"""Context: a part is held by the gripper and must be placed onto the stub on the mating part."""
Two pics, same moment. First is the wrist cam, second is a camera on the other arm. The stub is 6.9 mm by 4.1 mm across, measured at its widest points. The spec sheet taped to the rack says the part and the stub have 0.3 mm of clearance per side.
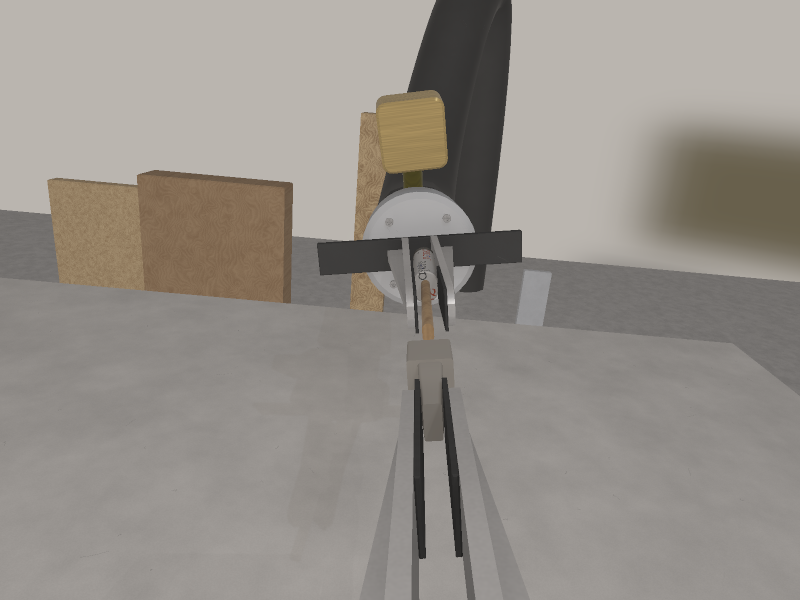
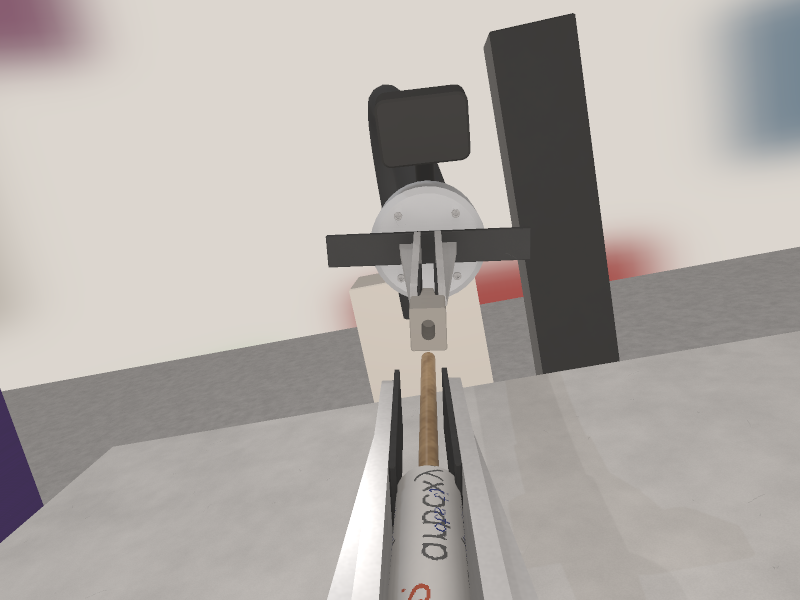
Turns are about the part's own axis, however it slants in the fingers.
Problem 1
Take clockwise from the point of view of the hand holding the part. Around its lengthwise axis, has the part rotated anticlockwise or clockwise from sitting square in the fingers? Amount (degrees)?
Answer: 0 degrees

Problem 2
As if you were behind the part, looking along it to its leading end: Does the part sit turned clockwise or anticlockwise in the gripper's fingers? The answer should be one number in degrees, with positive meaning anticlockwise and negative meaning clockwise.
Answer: 0
